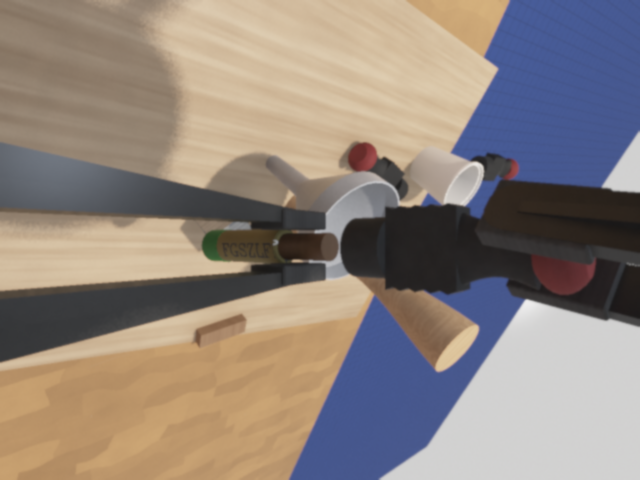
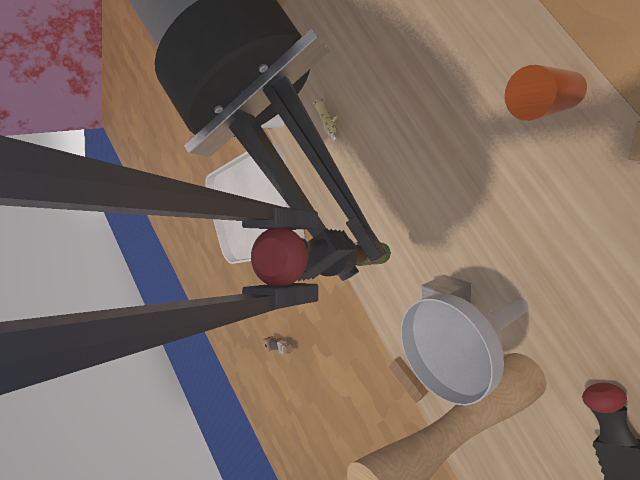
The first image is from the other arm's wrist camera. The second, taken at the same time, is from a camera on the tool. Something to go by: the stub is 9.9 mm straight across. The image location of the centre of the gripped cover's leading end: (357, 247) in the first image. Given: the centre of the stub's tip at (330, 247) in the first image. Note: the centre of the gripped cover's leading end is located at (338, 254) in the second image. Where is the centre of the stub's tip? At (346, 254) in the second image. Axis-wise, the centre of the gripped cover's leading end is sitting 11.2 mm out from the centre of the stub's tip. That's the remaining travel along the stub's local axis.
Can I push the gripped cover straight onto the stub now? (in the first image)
Yes. It's lined up and straight, so slide it straight on.
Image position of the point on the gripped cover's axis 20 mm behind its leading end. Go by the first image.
(411, 248)
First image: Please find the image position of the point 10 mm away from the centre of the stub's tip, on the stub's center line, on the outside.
(353, 247)
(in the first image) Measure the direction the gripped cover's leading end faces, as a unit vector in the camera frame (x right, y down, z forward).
[-0.77, 0.00, 0.64]
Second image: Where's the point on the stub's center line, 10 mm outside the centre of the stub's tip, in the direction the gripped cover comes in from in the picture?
(339, 254)
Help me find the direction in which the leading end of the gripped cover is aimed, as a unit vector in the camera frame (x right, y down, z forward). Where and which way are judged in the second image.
[0.39, 0.02, 0.92]
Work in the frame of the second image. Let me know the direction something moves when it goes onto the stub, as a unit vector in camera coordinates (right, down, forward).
[0.39, 0.02, 0.92]
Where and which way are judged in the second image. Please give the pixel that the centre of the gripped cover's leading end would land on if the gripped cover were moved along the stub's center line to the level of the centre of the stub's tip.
(346, 254)
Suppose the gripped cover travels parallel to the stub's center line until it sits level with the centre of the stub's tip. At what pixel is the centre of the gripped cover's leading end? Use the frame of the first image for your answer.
(330, 247)
